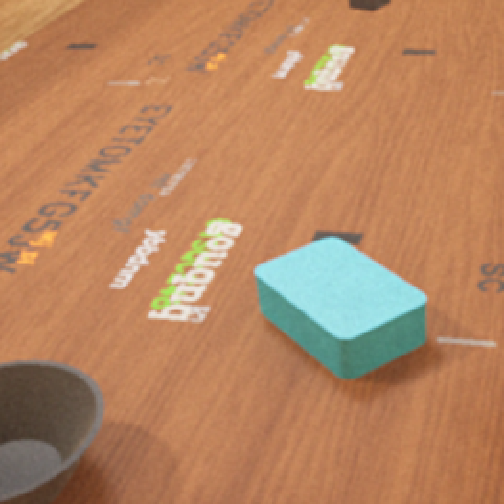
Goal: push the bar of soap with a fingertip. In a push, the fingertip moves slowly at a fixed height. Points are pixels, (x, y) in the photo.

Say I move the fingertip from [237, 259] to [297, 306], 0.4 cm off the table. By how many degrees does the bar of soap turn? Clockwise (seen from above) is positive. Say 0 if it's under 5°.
-16
